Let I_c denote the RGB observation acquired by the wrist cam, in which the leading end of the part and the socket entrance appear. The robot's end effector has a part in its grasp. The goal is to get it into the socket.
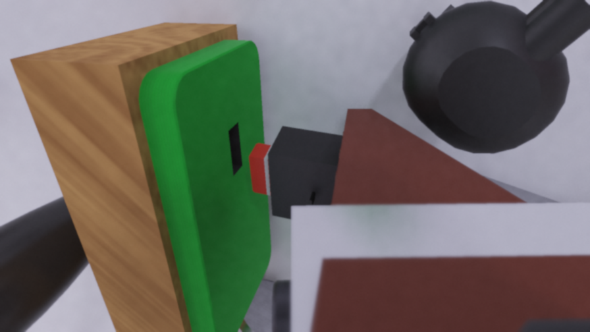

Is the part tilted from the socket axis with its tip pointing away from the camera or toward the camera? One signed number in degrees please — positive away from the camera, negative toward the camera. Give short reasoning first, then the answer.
Tip at (254, 167)
10 mm back along its center line: (293, 175)
If it were straight, that would be at (293, 172)
The difference has a component of 0.3 px away from the camera
At about 1.02 px/mm, that's 0.3 / 1.02 = 0.3 mm
Its tail end leans asin(0.3 / 10) = 2° that way, so its tip points toward the camera
Answer: -2
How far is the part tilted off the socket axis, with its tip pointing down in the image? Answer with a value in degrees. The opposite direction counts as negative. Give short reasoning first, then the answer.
Tip at (254, 167)
10 mm back along its center line: (293, 175)
If it were straight, that would be at (293, 172)
The difference has a component of 2.5 px down in the image
At about 4.18 px/mm, that's 2.5 / 4.18 = 0.6 mm
Its tail end leans asin(0.6 / 10) = 3° that way, so its tip points up in the image
Answer: -3
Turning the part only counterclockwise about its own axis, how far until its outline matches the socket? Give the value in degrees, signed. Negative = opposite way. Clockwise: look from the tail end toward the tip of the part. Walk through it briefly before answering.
Across its tip, its midline runs from (252, 150) to (256, 184)
Matched to the socket, that would run from (254, 147) to (254, 186)
So it's rolled about 12° counterclockwise
Answer: -12
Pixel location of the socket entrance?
(235, 149)
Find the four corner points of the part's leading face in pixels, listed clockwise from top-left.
(256, 143), (259, 177), (252, 190), (248, 156)
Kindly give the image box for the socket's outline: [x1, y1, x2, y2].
[228, 121, 242, 176]
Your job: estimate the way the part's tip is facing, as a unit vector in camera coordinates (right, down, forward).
[-0.96, -0.17, 0.20]
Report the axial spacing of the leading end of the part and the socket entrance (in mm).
5.9 mm
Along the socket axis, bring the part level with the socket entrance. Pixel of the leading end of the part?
(232, 165)
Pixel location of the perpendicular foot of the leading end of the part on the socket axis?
(257, 151)
